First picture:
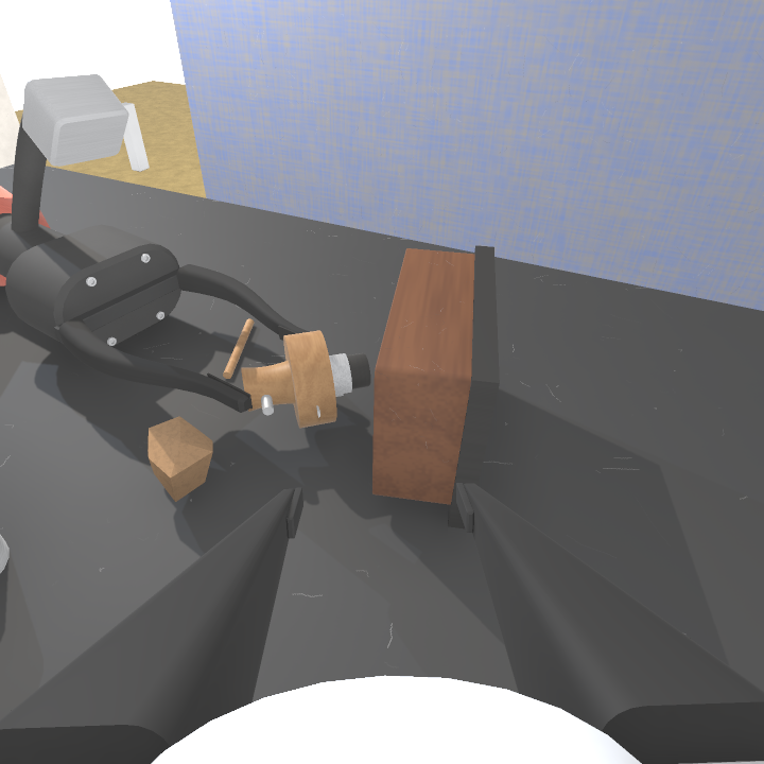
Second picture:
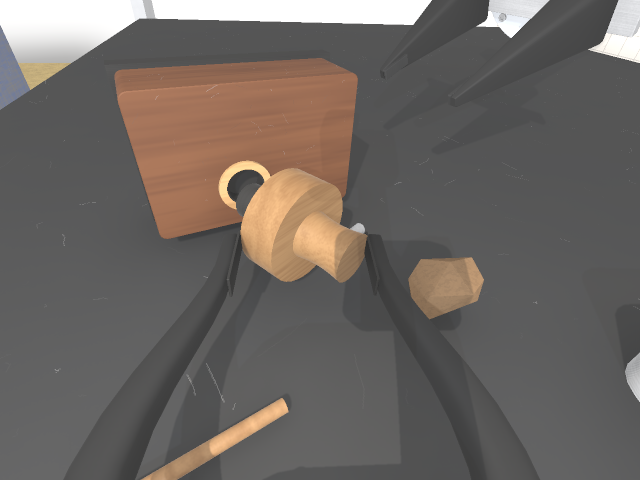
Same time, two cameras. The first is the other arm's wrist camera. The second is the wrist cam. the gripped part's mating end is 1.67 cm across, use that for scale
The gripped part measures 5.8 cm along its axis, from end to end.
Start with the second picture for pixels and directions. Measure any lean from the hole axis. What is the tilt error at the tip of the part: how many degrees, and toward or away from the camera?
11° toward the camera

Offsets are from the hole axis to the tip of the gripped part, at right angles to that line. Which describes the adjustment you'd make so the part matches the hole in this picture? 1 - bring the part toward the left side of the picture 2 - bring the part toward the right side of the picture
2

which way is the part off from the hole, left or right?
left

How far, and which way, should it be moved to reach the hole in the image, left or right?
2.0 mm right

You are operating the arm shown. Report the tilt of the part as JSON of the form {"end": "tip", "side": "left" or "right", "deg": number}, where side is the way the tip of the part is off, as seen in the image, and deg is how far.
{"end": "tip", "side": "left", "deg": 22}

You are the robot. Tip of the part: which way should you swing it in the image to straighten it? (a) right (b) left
a

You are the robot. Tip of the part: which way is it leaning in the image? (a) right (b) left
b
